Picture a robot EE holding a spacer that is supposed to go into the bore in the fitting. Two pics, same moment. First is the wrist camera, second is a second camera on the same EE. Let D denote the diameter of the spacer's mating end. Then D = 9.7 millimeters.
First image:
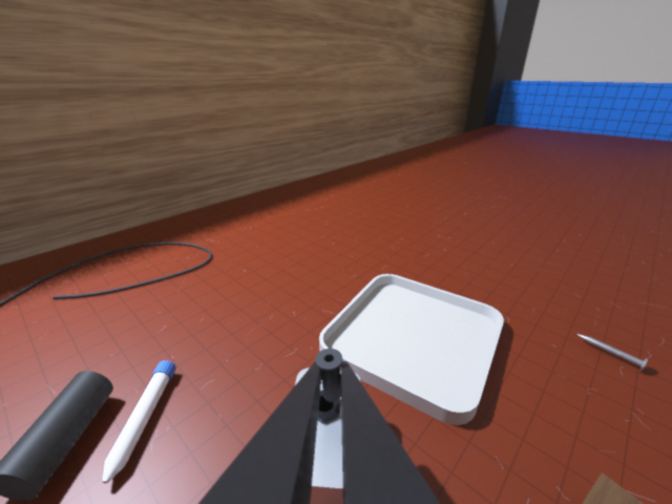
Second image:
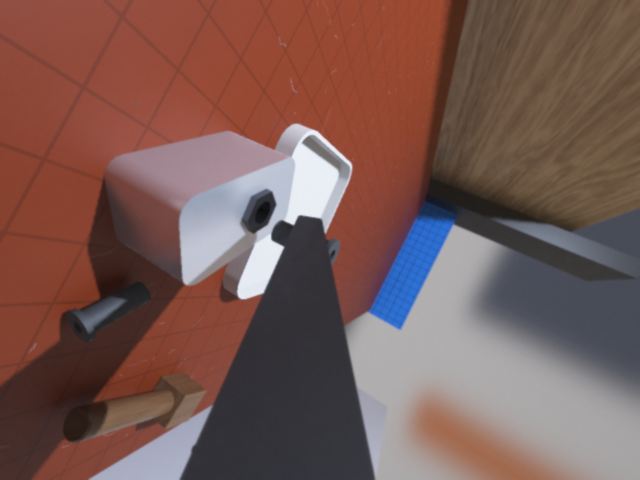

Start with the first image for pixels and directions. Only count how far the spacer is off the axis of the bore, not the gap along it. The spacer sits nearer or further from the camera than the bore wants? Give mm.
Nearer, 1 mm.
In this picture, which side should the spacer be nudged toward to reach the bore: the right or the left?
It should be nudged toward the left.
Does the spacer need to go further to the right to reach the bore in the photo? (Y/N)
N
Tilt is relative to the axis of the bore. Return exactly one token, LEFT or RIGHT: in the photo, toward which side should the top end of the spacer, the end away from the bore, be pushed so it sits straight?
RIGHT
